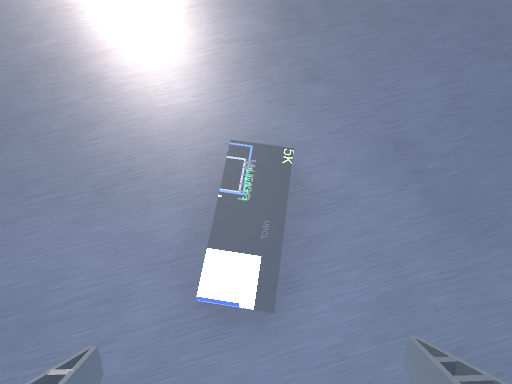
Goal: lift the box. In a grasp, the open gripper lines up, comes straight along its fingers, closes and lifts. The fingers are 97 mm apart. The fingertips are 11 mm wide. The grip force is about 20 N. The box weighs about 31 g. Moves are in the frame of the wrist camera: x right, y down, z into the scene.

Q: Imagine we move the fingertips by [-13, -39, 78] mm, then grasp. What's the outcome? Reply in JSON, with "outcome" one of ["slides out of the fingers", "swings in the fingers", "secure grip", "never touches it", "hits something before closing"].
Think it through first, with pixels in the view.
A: Open fingertips: [149, 216] and [316, 212]
Their height above the table: 30 mm
Way in: clear.
The fingers overlap it by 7 mm from their tips.
Width at the pads: 43 mm
Once gripped, the pads press on it about 15° from head-on.
Weight: about 31 g
Center of mass: [250, 224]
The pads can hold that.
Answer: {"outcome": "secure grip"}

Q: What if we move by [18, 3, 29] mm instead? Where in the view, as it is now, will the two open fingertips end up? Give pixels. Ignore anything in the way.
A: [181, 329] and [414, 322]
